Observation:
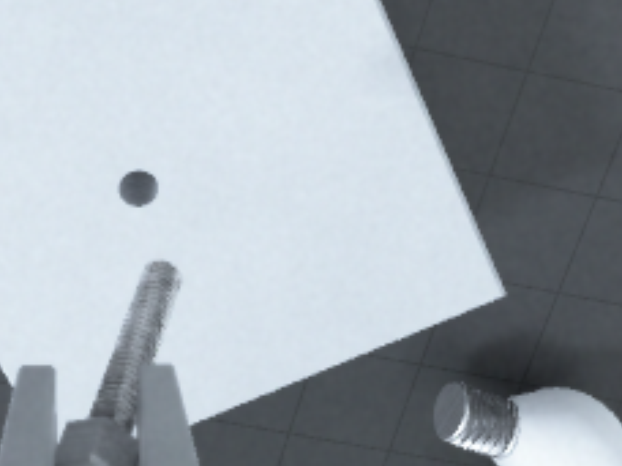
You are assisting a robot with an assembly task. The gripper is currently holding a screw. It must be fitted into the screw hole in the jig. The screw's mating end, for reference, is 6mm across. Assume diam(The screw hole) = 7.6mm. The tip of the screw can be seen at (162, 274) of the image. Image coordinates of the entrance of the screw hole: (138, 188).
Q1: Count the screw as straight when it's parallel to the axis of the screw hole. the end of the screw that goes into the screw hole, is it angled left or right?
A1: right

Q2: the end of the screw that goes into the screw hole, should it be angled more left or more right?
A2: left

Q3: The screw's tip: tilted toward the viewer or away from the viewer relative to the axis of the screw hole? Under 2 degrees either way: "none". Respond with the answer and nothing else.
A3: toward

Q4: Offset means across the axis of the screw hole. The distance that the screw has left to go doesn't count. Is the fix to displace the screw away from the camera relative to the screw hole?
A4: Yes

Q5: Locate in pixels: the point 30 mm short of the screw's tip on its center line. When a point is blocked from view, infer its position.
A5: (104, 441)

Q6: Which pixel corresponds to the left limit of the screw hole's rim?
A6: (118, 190)

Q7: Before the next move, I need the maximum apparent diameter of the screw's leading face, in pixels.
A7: 40 px

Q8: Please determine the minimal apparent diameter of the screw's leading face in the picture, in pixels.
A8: 28 px

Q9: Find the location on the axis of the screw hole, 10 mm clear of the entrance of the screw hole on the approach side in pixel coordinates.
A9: (141, 214)

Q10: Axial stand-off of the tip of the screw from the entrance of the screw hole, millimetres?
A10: 42.5 mm

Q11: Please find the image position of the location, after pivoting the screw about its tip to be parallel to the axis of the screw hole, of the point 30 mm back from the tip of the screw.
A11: (179, 411)

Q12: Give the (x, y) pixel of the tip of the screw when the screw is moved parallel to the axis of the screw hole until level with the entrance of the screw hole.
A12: (147, 150)
